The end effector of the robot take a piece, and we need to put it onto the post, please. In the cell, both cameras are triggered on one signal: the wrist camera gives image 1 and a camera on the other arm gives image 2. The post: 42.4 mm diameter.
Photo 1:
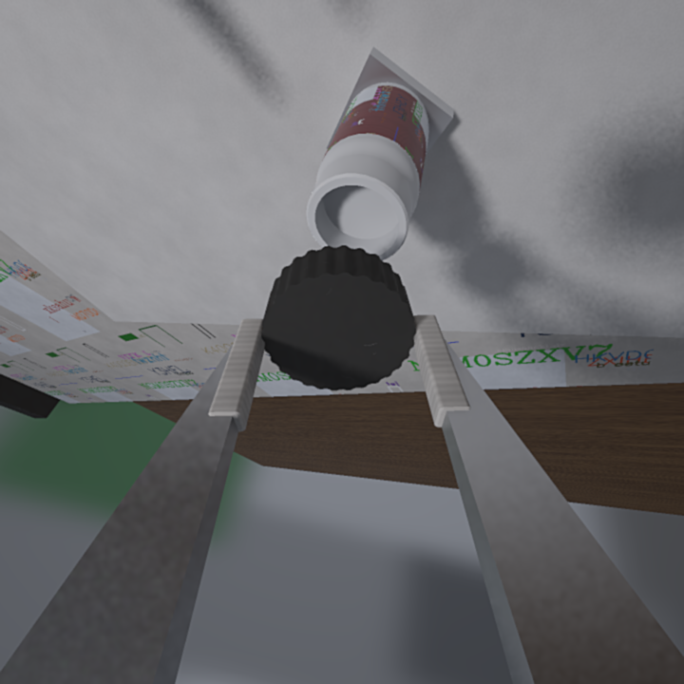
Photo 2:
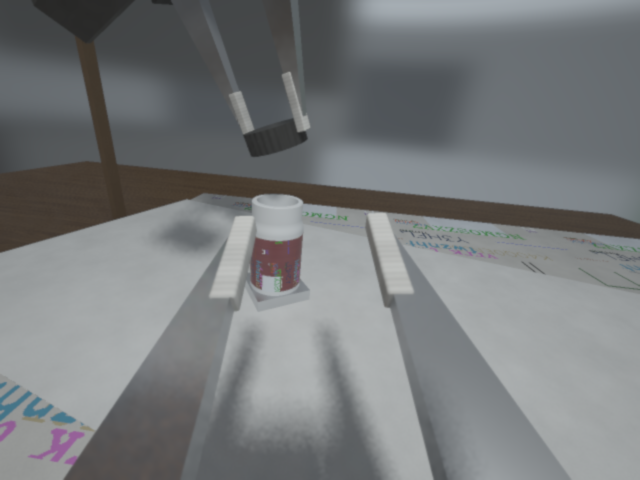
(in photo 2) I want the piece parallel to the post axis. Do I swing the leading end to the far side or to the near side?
Near side

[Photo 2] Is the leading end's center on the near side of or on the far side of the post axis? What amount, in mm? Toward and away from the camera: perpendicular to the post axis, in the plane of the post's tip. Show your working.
Photo 2: leading end at [279, 147], post at [277, 200]
Photo 1: leading end at [338, 309], post at [355, 225]
Let g be the gap along the axis, d the offset away from photo 2's camera, and s the offset to the right in photo 2
s ≈ -0.2 mm
In photo 2 it looks 41.7 mm out along the axis: 0.96 g + 0.27 d = 41.7
In photo 1 it looks 3.1 mm across the axis (right is positive): 0.81 d - 0.58 s = 3.1
Solving: g = 42.4 mm, d = 3.7 mm
Answer: Far side, 3.7 mm

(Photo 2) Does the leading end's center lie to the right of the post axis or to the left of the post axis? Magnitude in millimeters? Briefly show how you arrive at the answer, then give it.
Leading end at [279, 147], post at [277, 200]
Gap along the axis ≈ 42.3 mm
Pushed straight on, it lands at [277, 199]
Its miss has a component of 0.2 px left
Scale that way ≈ 1.2 px/mm
Offset = 0.2 / 1.2 = 0.2 mm
Answer: Left, 0.2 mm

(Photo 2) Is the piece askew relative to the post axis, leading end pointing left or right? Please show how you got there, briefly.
Leading end at [279, 147]
10 mm back along its center line: [275, 134]
If it were straight, that would be at [279, 133]
The difference has a component of 4.5 px left
At about 1.31 px/mm, that's 4.5 / 1.31 = 3.4 mm
Its tail end leans asin(3.4 / 10) = 20° that way, so its leading end points right
Answer: Right
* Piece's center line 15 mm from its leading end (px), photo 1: [338, 338]
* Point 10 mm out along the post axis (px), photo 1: [350, 241]
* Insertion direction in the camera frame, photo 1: [0.22, -0.81, 0.54]
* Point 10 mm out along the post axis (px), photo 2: [278, 188]
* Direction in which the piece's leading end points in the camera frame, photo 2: [0.26, 0.86, 0.45]
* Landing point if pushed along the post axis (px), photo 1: [361, 232]

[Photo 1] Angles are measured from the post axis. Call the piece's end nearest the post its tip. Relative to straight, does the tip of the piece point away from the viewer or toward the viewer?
away

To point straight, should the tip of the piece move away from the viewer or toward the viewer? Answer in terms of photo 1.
toward

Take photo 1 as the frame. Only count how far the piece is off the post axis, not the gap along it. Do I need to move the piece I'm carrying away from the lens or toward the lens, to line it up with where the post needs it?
I need to move it toward the lens.

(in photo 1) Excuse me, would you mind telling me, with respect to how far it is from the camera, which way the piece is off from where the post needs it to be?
Too far from the camera

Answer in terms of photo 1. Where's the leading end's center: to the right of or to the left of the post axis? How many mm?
Right, 3.1 mm

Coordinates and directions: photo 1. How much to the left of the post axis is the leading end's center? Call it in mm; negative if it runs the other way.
-3.1
